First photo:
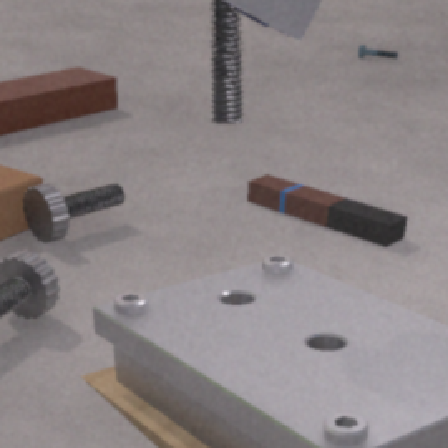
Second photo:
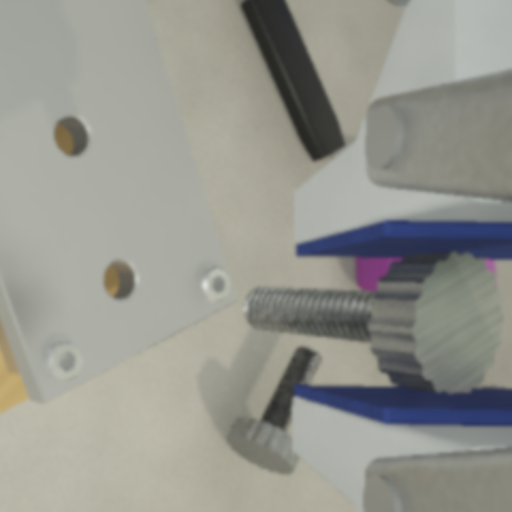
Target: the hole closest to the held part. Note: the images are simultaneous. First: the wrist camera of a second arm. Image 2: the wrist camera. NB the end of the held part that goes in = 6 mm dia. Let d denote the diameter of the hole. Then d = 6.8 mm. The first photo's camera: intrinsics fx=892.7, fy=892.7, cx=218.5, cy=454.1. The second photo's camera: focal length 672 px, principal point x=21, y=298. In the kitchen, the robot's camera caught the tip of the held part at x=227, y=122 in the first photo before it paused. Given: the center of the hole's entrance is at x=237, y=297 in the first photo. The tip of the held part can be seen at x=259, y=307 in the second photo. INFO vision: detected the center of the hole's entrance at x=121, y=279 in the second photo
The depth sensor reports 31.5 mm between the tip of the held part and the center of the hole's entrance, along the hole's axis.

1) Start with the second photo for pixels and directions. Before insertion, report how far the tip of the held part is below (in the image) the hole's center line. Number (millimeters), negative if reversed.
5.0

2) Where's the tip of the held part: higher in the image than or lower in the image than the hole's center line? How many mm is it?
Lower, 5.0 mm

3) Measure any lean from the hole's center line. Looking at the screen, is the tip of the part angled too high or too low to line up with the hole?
Too high
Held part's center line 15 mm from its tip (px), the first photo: x=226, y=30
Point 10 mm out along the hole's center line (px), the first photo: x=236, y=247
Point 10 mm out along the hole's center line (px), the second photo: x=157, y=277
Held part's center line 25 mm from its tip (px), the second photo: x=446, y=323
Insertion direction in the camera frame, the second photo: [-0.45, 0.01, 0.89]
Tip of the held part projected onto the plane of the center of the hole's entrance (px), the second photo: x=122, y=308
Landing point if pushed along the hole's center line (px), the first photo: x=230, y=288

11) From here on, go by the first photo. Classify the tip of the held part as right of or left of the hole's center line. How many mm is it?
Left, 1.3 mm

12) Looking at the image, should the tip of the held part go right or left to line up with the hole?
Right
